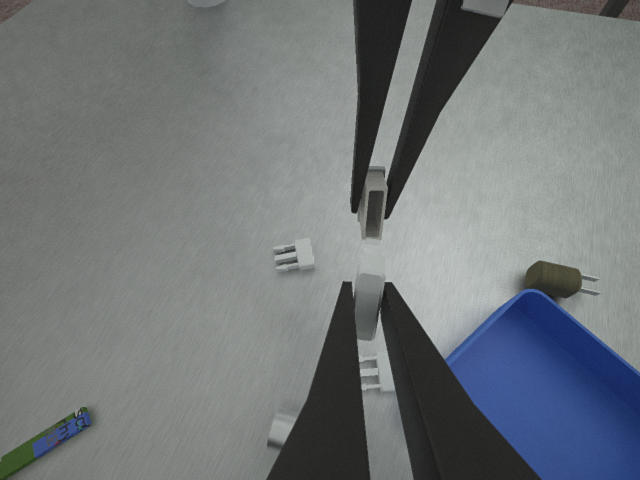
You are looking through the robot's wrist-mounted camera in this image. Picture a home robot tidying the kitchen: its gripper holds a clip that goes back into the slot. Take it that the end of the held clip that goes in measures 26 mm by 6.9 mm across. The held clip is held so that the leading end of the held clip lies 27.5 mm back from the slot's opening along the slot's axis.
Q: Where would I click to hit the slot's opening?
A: x=374, y=214
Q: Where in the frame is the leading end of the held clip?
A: x=370, y=262
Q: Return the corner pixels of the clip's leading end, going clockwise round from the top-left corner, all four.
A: x=366, y=237, x=381, y=240, x=374, y=285, x=359, y=283
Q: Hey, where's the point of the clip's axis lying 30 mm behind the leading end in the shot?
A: x=367, y=298
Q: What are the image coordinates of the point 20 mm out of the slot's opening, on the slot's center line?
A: x=378, y=234
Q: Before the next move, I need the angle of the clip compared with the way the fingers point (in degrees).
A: 8°
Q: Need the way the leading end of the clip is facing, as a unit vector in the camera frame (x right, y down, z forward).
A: [0.18, -0.39, 0.90]
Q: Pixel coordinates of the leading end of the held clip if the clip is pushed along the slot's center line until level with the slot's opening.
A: x=366, y=232
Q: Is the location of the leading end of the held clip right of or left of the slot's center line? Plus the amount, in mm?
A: Left, 5.6 mm
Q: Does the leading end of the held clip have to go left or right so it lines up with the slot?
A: Right
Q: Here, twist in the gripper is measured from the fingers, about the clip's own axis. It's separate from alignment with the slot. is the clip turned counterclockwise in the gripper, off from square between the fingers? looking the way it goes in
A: no
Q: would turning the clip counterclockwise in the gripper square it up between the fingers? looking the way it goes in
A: yes
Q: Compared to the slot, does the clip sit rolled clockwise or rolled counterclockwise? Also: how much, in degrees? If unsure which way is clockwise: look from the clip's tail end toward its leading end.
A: Clockwise, 3°
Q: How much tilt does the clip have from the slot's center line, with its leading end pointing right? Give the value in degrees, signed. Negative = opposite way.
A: 6
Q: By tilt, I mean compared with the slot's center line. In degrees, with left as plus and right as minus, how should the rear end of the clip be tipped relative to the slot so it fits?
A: -6°
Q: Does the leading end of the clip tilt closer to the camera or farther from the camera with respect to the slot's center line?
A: Farther
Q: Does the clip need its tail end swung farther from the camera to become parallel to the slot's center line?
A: Yes
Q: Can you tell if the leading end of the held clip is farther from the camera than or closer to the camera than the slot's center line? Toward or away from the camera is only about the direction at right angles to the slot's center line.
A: Farther
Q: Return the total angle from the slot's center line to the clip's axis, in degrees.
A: 11°
